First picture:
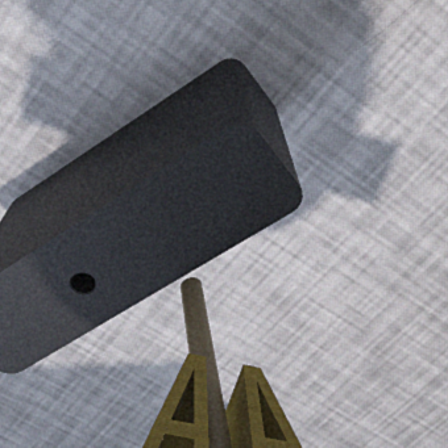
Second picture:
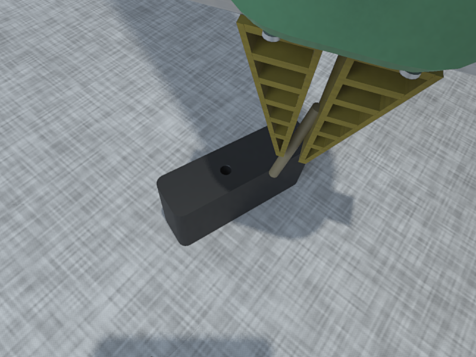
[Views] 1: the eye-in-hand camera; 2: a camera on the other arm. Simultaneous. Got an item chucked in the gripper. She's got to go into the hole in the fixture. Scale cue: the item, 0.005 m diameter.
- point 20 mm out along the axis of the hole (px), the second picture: (227, 146)
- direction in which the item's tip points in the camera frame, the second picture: [-0.23, 0.47, 0.85]
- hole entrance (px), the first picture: (82, 283)
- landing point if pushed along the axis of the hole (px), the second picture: (273, 173)
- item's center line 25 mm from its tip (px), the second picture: (291, 146)
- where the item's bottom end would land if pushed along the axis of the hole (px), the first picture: (191, 284)
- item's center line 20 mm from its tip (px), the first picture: (203, 367)
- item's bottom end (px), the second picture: (273, 173)
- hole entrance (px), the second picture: (225, 169)

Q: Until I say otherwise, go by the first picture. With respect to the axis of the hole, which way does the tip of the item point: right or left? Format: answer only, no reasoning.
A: left

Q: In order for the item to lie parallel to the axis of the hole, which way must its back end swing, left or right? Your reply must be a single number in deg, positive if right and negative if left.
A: -9

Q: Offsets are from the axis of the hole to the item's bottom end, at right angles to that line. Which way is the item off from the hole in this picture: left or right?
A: right

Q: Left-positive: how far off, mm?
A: -24 mm
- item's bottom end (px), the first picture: (191, 285)

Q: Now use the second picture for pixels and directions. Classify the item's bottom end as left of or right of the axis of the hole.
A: right

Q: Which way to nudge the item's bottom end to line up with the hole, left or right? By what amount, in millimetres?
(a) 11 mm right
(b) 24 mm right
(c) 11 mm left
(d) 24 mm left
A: d
